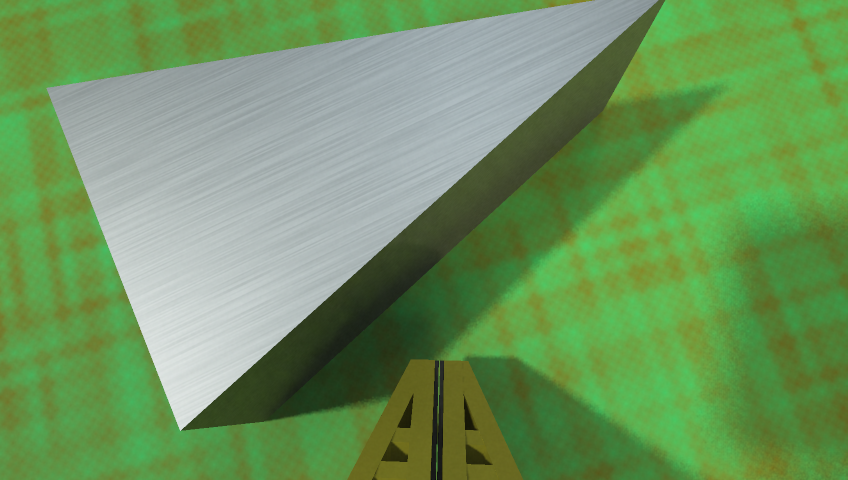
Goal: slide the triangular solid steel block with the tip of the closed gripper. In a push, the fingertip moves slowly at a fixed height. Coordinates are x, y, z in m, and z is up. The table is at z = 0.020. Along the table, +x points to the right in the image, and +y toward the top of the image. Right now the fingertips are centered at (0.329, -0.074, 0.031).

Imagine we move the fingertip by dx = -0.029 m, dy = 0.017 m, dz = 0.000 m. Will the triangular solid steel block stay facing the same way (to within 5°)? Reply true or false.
false

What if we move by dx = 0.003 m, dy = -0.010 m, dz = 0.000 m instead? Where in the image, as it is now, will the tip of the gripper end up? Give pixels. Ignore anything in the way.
(454, 462)
